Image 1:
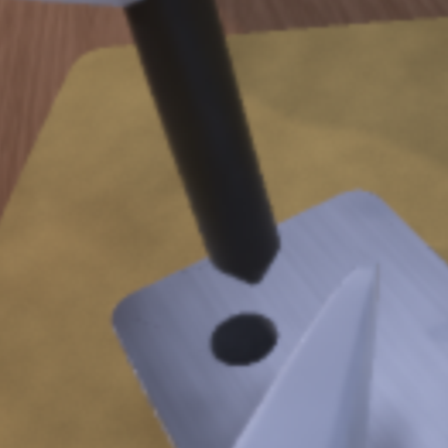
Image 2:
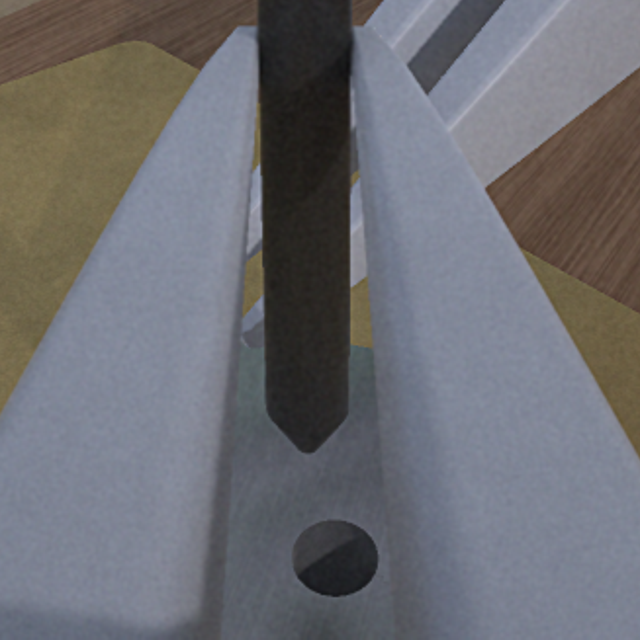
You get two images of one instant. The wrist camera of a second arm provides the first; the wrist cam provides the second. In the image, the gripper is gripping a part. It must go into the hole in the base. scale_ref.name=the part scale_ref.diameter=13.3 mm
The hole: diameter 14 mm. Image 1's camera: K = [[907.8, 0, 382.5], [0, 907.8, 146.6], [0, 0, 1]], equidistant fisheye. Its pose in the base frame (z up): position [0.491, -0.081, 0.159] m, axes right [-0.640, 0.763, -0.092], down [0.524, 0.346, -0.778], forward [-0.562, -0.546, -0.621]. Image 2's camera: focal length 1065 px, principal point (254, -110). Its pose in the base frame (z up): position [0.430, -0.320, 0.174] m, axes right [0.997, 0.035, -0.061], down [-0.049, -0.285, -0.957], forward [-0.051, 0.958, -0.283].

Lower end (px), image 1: (254, 277)
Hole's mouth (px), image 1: (243, 339)
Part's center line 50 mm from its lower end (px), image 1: (184, 55)
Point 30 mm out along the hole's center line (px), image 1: (210, 231)
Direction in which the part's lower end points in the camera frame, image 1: [0.12, 0.76, 0.64]
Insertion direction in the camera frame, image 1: [0.09, 0.78, 0.62]
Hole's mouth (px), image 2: (334, 556)
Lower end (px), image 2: (307, 444)
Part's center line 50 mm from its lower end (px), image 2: (305, 170)
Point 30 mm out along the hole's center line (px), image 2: (327, 404)
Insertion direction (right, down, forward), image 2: [0.06, 0.96, 0.28]
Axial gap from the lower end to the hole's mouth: 18.1 mm
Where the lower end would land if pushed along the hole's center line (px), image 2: (313, 532)
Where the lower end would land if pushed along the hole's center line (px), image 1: (271, 339)
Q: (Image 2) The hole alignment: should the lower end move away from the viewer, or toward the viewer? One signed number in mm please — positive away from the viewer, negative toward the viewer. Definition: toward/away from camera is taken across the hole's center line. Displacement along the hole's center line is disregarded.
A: -4.6
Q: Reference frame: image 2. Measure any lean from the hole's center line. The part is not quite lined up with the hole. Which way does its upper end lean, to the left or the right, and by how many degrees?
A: To the right, 2°
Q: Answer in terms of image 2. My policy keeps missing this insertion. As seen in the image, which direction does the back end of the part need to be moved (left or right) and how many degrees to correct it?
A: Left, 2 degrees
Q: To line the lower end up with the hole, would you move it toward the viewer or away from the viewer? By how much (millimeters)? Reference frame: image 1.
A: Away, 2.1 mm
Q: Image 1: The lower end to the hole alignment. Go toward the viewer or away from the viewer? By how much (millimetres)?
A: Away, 2.1 mm
